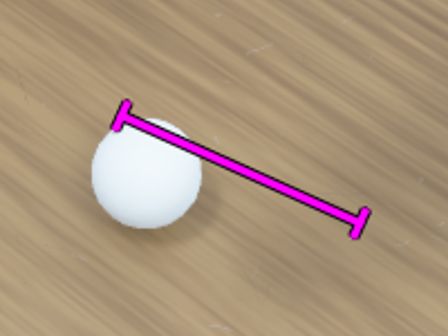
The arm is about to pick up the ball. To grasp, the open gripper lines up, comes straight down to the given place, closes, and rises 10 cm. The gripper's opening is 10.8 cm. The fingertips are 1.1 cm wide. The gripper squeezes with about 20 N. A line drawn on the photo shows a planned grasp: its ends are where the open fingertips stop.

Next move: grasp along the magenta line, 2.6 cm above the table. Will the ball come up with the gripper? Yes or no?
No
